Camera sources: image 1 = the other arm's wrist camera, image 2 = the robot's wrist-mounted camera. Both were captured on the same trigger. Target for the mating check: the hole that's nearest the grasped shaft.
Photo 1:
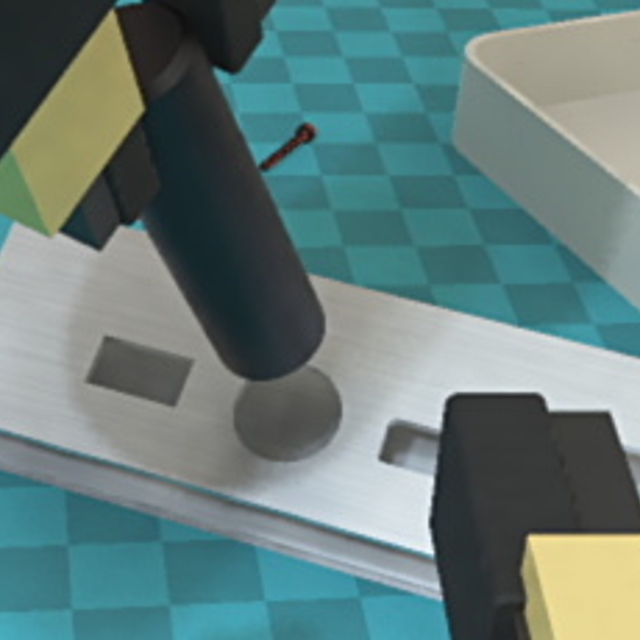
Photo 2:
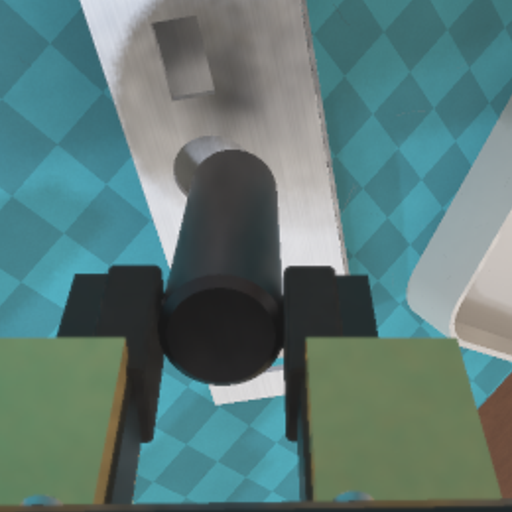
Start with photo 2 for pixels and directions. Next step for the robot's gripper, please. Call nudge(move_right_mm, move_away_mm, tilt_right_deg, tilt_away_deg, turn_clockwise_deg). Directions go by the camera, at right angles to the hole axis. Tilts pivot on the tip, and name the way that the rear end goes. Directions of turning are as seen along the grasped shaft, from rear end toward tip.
nudge(-5.6, 5.1, 1, 12, 0)
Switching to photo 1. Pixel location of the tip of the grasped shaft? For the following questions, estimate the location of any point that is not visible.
(273, 337)
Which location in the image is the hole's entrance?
(287, 411)
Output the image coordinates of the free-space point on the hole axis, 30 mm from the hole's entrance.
(269, 339)
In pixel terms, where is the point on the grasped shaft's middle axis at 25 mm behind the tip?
(232, 259)
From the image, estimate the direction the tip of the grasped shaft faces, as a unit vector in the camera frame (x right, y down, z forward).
[0.28, 0.45, 0.85]
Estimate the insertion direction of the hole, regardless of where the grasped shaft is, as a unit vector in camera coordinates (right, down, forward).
[0.11, 0.37, 0.92]
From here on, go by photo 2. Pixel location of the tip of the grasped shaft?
(234, 189)
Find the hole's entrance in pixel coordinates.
(213, 172)
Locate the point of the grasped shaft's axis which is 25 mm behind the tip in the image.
(231, 225)
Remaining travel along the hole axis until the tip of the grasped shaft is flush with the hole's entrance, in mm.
17 mm
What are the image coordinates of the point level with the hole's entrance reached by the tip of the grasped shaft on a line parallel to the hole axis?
(235, 157)
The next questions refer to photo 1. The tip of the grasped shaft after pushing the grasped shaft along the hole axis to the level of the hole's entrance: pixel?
(282, 377)
